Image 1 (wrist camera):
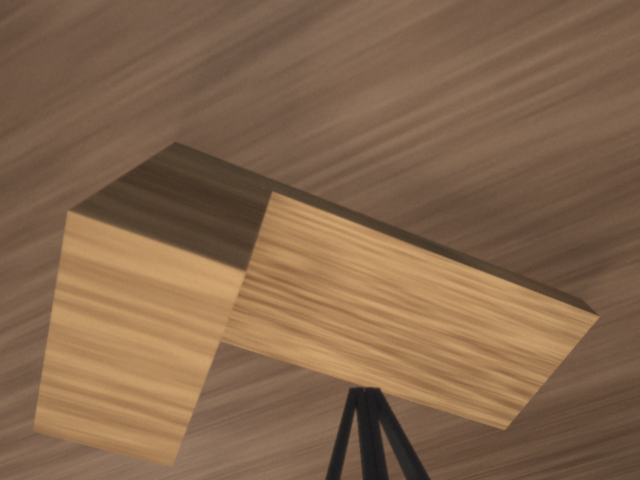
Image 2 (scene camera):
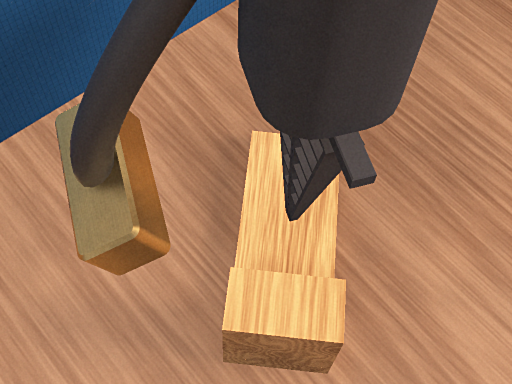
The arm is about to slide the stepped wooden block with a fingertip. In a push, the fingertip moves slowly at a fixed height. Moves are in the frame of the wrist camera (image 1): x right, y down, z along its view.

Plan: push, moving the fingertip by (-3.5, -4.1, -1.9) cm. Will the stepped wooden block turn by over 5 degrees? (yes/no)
yes

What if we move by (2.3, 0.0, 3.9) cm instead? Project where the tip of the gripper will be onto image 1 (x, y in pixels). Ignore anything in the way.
(420, 348)

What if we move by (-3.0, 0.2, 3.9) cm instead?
(258, 354)
